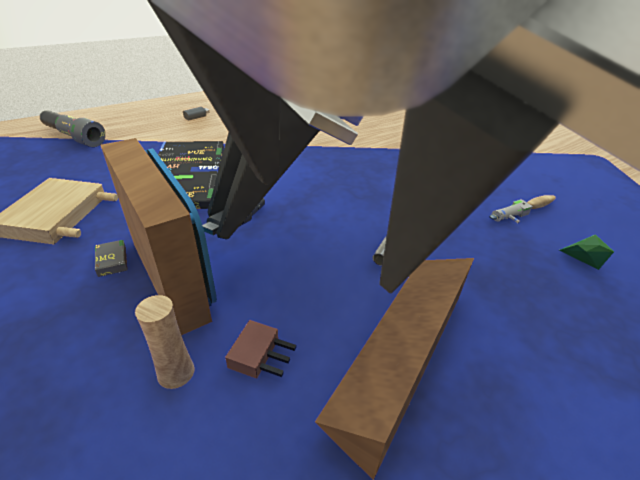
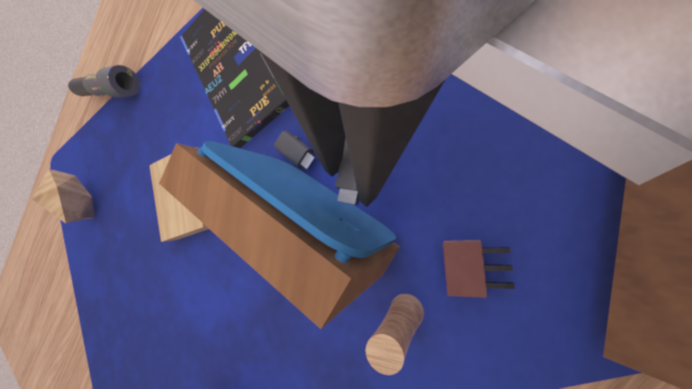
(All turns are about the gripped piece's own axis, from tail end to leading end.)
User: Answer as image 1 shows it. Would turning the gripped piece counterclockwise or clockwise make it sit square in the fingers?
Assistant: Clockwise
